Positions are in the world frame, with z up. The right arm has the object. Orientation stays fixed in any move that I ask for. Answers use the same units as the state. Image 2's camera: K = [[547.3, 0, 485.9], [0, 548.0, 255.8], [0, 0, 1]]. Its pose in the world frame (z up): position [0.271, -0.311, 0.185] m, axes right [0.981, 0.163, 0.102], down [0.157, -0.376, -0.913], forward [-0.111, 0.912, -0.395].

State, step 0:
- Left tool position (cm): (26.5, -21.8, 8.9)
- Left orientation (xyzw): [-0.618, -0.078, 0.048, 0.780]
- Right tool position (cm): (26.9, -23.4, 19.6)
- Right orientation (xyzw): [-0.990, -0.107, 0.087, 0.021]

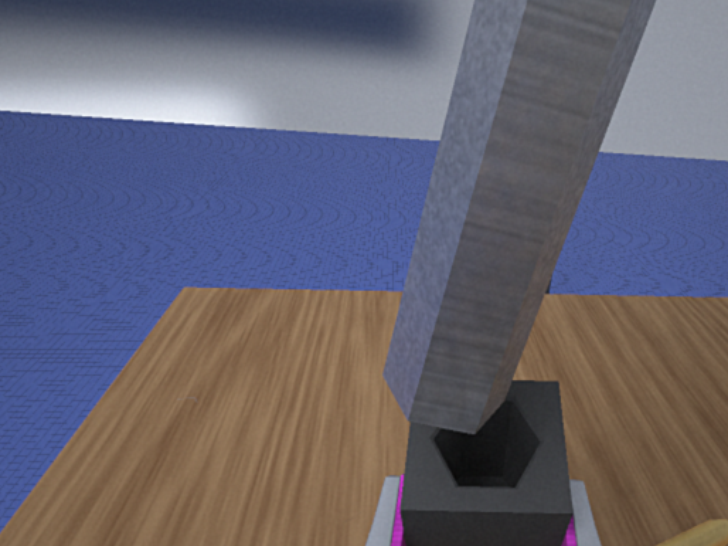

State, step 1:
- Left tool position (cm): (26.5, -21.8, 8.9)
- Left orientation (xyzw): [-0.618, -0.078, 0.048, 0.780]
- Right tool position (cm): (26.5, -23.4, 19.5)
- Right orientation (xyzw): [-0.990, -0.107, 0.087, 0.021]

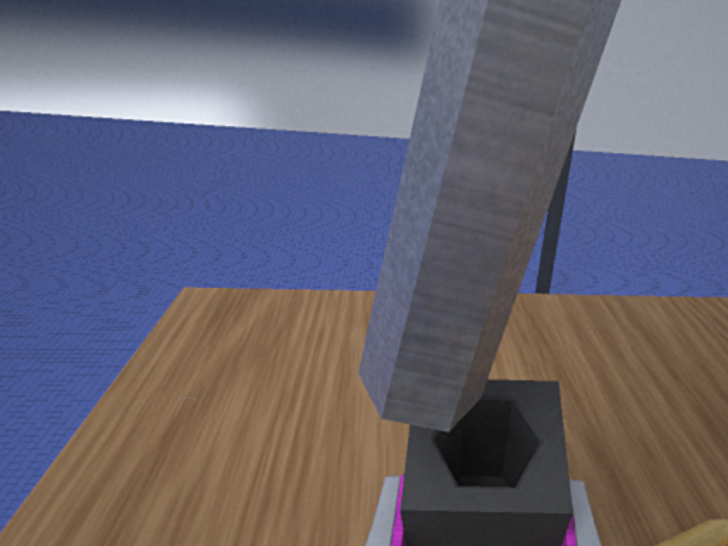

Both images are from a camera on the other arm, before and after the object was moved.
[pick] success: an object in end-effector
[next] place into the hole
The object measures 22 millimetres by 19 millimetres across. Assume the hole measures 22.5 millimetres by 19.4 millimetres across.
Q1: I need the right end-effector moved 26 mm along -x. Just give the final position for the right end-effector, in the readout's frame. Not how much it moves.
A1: (23.9, -23.4, 19.5)

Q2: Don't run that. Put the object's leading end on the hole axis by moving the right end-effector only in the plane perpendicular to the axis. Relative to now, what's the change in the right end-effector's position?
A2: (1.2, 0.5, 0.2)
